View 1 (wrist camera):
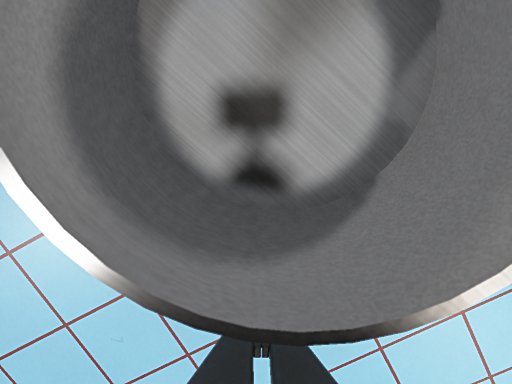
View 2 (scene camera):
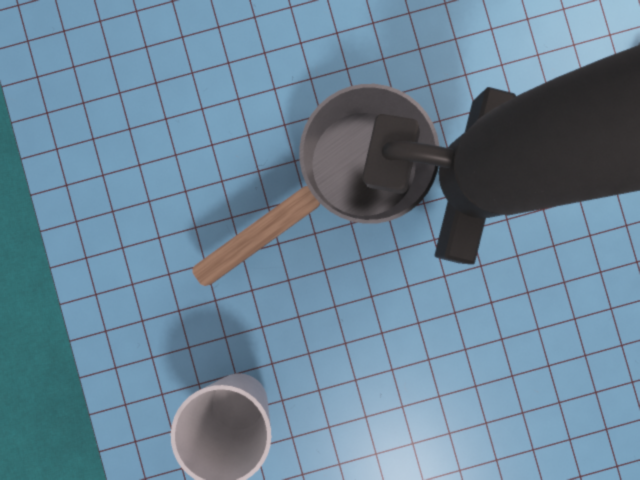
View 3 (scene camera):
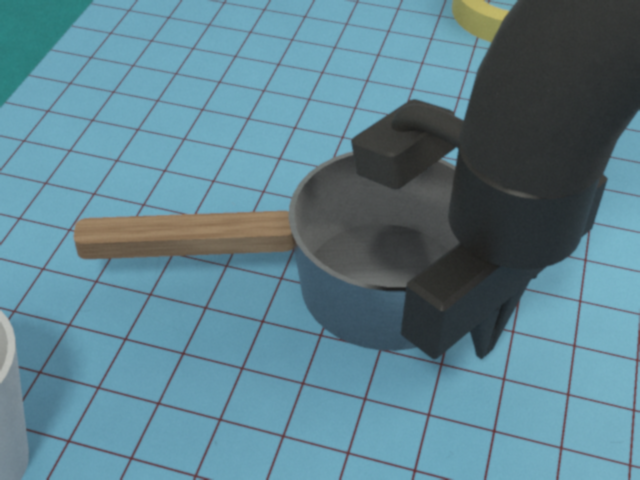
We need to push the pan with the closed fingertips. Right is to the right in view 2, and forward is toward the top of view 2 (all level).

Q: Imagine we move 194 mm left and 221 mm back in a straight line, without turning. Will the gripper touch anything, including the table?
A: Yes.
